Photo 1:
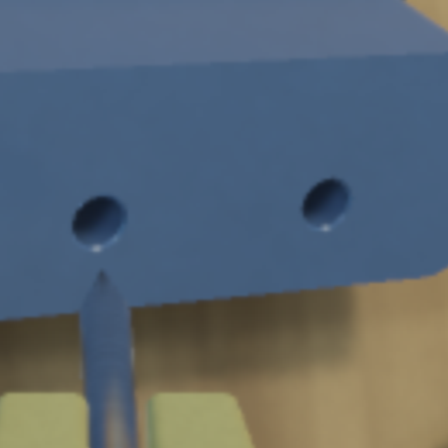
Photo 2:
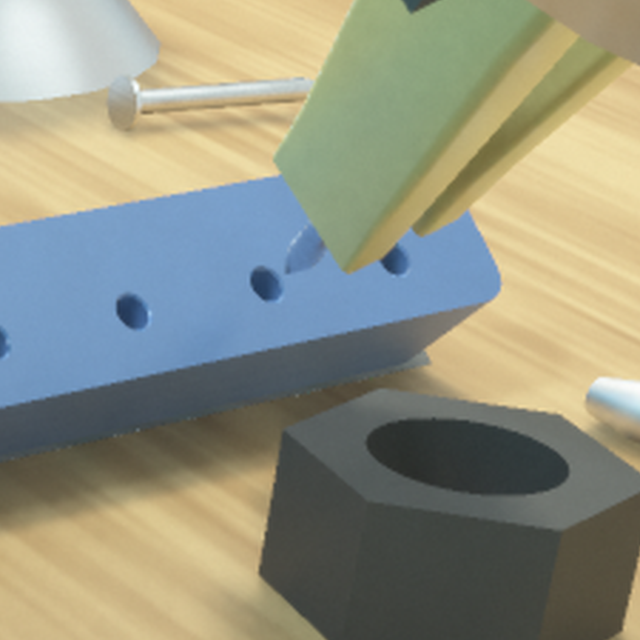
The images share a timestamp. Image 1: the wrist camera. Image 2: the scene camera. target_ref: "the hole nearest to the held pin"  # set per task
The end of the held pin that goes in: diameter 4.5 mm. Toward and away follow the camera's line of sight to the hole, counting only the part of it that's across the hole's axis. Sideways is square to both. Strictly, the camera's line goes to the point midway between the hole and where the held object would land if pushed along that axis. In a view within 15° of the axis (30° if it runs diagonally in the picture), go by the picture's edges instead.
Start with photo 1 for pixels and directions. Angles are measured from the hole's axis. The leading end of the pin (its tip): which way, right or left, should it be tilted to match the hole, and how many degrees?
Left, 18°
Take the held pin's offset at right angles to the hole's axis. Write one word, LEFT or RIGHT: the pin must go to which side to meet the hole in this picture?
RIGHT
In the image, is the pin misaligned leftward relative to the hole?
Yes
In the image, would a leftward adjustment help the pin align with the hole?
No
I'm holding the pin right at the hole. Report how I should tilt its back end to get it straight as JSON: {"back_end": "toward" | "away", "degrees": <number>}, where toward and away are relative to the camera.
{"back_end": "away", "degrees": 13}
